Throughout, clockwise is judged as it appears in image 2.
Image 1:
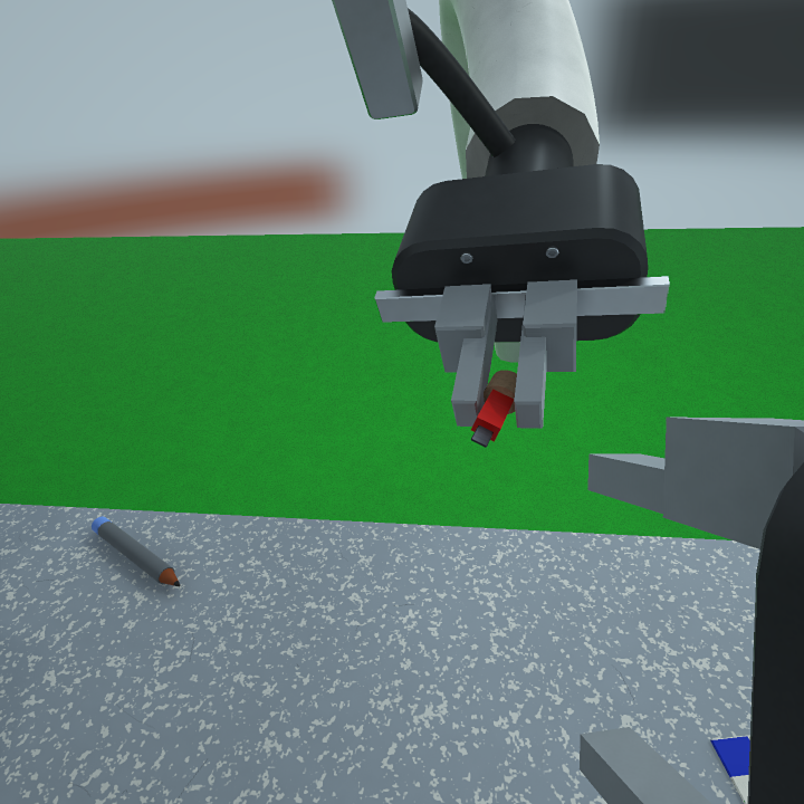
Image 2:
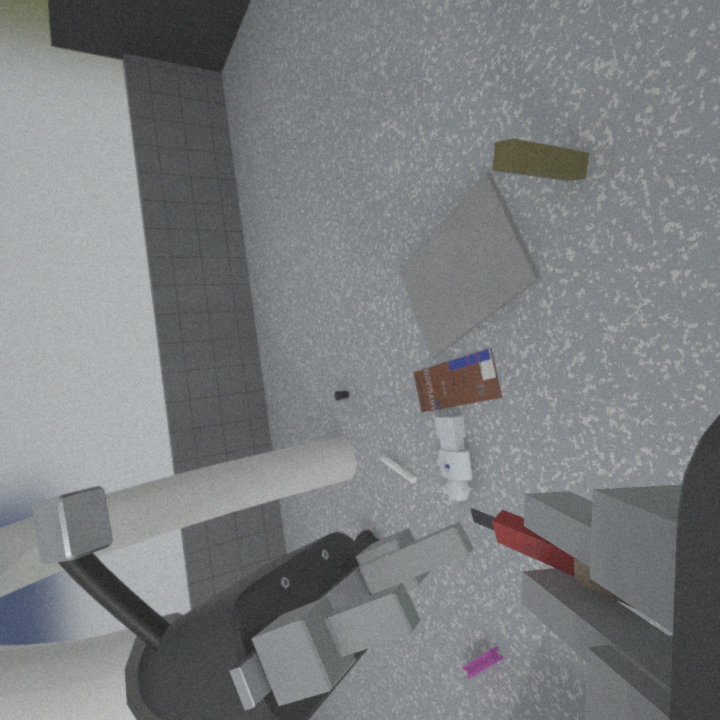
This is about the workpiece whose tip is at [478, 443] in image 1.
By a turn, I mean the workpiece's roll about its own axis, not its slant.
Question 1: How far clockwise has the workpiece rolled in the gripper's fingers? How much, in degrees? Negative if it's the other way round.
-26
